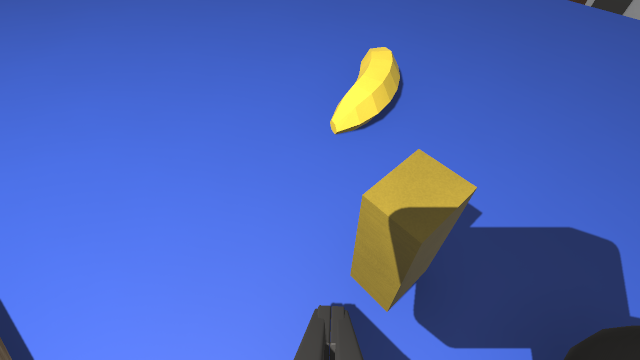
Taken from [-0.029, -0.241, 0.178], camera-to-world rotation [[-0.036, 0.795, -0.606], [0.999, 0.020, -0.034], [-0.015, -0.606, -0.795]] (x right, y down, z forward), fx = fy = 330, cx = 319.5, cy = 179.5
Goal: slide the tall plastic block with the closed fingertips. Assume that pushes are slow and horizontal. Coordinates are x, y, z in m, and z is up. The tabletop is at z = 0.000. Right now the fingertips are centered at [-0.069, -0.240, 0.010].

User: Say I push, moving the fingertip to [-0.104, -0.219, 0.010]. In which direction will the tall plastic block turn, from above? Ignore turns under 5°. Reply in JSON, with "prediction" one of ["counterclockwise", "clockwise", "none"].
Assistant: {"prediction": "clockwise"}

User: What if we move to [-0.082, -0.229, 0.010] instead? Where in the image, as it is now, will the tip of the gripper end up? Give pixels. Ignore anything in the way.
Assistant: [352, 298]

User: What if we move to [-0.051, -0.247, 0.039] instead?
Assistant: [311, 355]

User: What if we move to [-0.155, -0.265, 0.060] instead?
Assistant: [285, 124]

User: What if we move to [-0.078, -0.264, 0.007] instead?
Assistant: [281, 307]

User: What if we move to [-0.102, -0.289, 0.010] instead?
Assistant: [240, 258]
